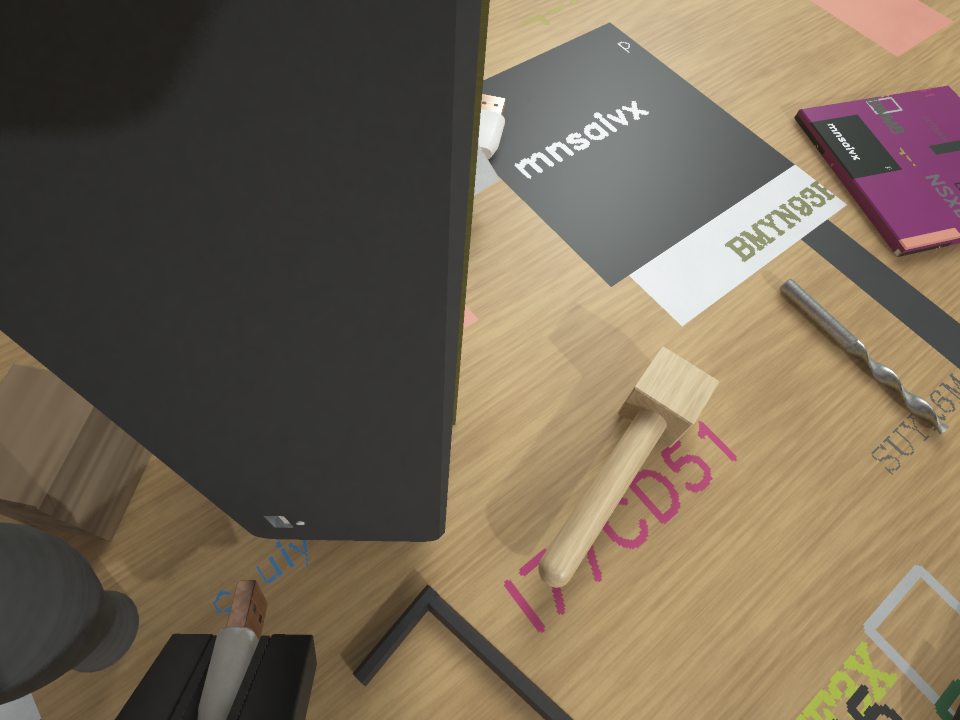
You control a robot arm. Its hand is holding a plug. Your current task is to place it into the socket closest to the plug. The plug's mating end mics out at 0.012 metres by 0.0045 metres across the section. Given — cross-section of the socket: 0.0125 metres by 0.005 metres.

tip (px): (253, 591)
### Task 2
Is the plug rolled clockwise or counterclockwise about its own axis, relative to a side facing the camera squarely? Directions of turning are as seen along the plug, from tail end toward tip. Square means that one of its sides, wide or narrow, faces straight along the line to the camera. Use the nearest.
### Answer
counterclockwise
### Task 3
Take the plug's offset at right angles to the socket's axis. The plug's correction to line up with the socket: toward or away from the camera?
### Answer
Toward
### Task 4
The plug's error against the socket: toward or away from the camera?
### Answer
Away
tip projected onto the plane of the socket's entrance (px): (264, 527)
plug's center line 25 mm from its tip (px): (228, 701)
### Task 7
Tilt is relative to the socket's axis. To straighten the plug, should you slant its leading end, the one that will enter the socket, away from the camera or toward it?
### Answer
toward
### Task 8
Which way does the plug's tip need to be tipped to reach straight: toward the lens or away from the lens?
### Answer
Toward the lens, by 20°.
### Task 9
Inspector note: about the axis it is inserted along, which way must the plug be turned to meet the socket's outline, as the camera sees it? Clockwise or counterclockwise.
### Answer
clockwise
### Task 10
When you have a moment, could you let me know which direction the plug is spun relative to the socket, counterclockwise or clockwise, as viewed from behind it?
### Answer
Counterclockwise
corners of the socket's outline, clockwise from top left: (262, 515), (283, 516), (294, 527), (274, 527)
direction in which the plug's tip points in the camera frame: [-0.06, -0.67, 0.74]
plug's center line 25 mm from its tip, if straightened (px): (233, 707)
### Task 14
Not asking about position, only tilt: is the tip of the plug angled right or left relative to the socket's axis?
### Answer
right
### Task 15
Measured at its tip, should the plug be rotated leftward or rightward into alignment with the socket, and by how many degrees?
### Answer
Leftward, 3°
